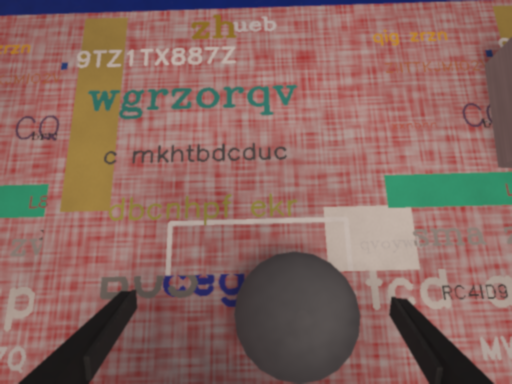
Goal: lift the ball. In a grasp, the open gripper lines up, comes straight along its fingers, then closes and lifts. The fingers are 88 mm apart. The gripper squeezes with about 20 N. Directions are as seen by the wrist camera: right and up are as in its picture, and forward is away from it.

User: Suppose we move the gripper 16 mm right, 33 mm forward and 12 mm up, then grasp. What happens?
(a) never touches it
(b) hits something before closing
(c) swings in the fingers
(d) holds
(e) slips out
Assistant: e
